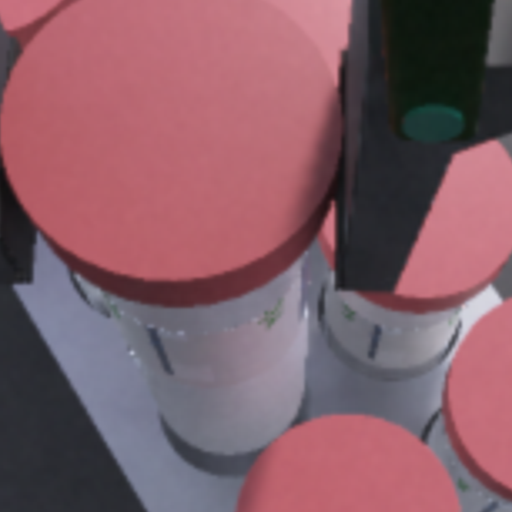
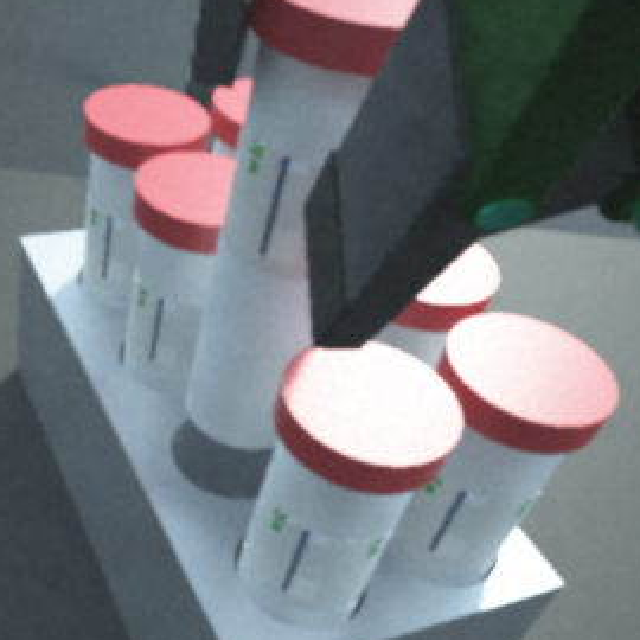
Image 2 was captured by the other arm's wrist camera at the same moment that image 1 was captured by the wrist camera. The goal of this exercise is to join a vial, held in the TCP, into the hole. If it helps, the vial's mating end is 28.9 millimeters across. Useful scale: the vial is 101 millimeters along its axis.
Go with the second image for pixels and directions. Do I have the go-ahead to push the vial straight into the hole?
Yes. It's lined up and straight, so push it straight in.
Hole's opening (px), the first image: (234, 403)
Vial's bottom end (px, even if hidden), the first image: (230, 383)
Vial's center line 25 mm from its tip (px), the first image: (222, 344)
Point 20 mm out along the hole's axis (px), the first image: (229, 377)
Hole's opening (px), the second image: (230, 453)
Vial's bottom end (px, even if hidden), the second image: (242, 410)
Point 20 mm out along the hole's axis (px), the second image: (245, 398)
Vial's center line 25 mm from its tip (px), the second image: (263, 332)
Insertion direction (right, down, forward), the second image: [-0.12, 0.71, 0.70]
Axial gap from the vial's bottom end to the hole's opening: 15.9 mm
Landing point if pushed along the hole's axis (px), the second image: (230, 453)
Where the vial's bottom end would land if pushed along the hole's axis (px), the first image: (234, 403)
